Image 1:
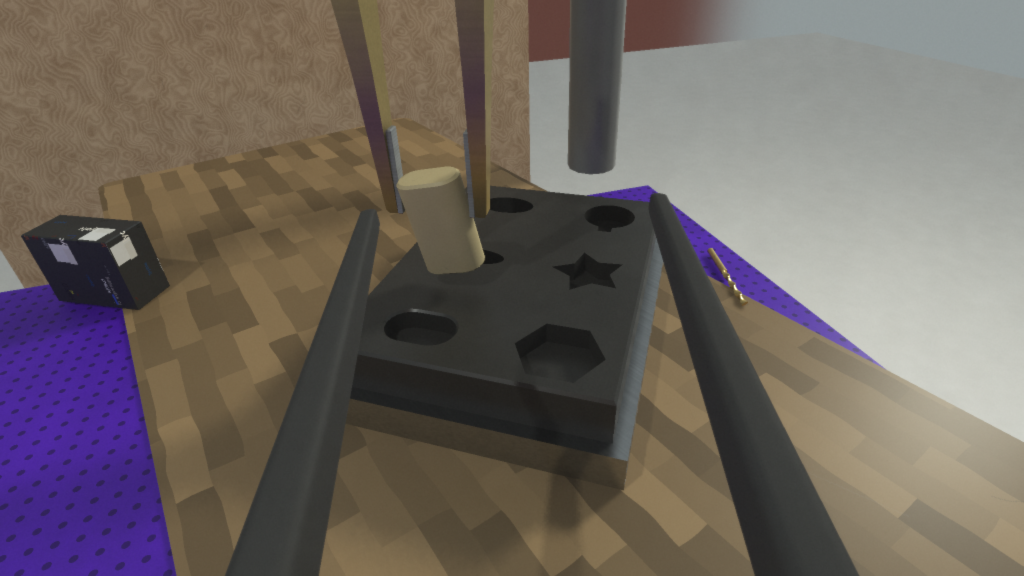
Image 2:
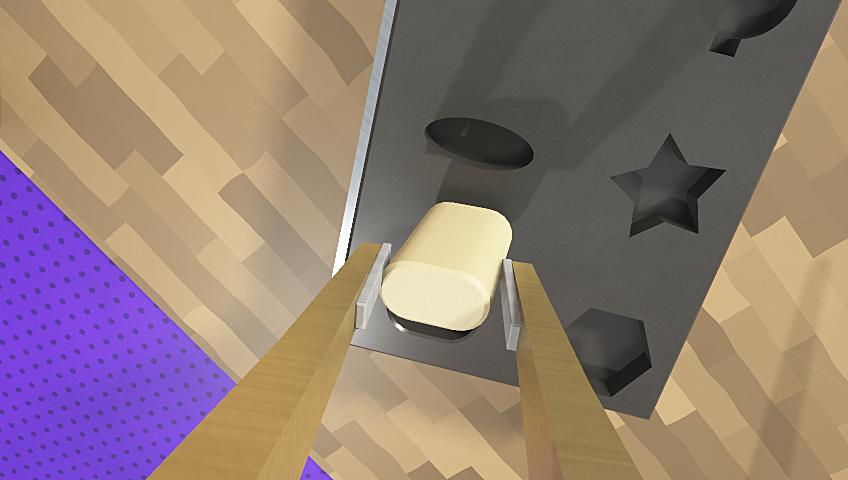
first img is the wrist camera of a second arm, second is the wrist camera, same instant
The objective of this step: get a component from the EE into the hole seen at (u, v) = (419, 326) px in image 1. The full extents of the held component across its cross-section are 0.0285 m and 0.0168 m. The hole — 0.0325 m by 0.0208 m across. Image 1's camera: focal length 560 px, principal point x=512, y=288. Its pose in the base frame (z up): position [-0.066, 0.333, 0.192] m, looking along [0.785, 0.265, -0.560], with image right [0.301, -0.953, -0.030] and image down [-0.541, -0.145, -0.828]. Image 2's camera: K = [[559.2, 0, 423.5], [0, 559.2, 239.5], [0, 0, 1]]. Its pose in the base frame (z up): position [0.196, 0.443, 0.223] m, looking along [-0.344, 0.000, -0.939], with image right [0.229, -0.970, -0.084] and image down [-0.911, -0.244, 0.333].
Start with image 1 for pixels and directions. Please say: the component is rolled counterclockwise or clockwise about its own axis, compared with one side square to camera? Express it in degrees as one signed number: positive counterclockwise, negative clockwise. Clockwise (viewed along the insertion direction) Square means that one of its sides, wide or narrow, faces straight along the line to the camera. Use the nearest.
-25
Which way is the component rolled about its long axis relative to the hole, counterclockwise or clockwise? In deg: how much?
counterclockwise, 7°
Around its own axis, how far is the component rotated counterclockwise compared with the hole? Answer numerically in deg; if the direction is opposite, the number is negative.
7
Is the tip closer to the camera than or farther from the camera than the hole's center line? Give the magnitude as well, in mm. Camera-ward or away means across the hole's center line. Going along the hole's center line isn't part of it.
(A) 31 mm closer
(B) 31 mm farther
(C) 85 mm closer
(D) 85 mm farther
B
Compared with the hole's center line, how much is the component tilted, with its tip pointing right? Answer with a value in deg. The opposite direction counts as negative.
11
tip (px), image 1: x=456, y=264
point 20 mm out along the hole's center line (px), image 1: x=414, y=288
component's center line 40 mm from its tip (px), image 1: x=431, y=189
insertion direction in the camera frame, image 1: [0.03, 0.83, 0.56]
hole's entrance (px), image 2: x=433, y=311
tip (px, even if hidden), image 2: x=467, y=228
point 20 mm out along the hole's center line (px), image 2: x=429, y=339
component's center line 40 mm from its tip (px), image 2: x=438, y=286
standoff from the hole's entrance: 10 mm
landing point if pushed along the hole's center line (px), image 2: x=468, y=219
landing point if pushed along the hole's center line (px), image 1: x=458, y=282
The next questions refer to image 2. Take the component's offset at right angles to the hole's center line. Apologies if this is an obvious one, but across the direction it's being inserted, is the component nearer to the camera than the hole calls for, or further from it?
nearer
